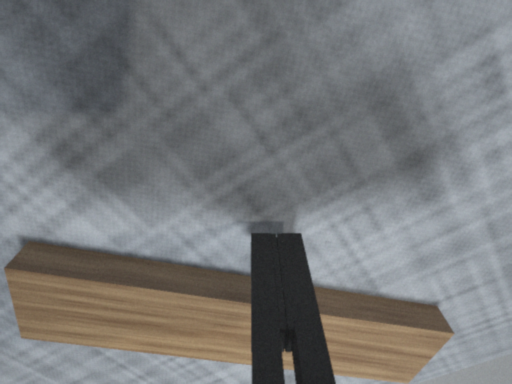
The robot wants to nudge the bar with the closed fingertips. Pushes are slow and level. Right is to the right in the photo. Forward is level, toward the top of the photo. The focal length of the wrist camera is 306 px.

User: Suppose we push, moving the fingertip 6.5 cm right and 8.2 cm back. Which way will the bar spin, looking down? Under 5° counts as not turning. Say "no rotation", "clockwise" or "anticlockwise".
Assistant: clockwise
